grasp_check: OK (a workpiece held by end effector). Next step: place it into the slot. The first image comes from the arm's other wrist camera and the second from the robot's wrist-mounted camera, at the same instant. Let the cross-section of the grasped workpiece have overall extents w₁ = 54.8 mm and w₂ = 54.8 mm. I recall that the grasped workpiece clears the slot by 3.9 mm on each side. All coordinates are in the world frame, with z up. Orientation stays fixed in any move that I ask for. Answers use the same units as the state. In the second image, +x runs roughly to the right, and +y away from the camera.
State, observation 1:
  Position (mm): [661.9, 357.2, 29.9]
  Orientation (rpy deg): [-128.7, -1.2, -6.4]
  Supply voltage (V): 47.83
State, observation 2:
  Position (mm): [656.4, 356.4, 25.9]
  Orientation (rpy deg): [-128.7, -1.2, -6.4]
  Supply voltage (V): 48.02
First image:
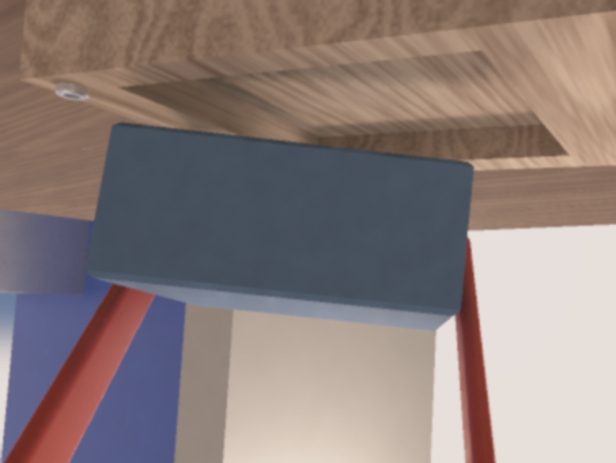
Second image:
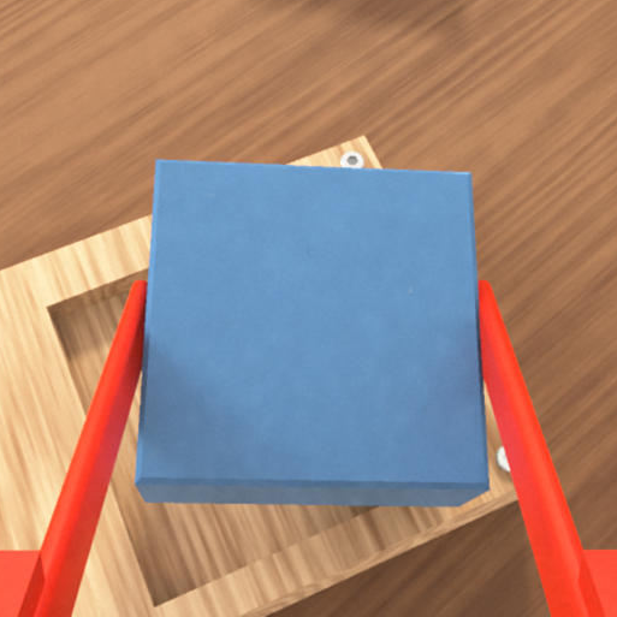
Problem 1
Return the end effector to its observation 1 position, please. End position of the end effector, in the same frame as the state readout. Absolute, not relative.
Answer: [661.9, 357.2, 29.9]
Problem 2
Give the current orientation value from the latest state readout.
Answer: [-128.7, -1.2, -6.4]
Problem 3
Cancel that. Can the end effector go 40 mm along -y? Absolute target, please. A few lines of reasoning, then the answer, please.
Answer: Now at [656.4, 356.4, 25.9]
Move by [0.0, -40.0, 0.0]
x: 656.4 + 0.0 = 656.4
y: 356.4 - 40.0 = 316.4
z: 25.9 + 0.0 = 25.9
Answer: [656.4, 316.4, 25.9]
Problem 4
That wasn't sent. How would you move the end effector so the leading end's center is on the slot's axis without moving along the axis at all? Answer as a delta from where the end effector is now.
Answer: [-10.5, -1.0, 0.0]
